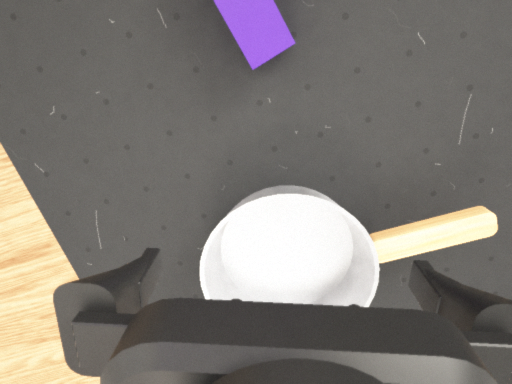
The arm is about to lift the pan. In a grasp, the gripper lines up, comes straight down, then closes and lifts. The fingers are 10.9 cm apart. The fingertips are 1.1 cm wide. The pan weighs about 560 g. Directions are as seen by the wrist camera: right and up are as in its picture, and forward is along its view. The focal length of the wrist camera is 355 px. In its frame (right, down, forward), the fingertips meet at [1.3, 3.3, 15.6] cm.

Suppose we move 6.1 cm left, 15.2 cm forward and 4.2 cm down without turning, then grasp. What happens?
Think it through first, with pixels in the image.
Open fingertips: [138, 275] and [262, 281]
Their height above the table: 5.1 cm
Way in: clear.
Between the pads: nothing. They close 0.3 cm short of it.
Answer: The fingers miss it, and close on air.

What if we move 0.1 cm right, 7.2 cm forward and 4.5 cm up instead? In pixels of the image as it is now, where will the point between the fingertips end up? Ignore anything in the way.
[277, 173]

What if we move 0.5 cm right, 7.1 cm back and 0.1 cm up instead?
[328, 323]

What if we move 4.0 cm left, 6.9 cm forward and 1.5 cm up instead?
[213, 221]

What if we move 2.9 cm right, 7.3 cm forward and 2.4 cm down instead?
[320, 280]

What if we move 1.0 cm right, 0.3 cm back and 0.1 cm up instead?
[308, 266]

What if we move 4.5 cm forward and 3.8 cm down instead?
[278, 317]

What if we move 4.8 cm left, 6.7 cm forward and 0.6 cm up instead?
[199, 235]
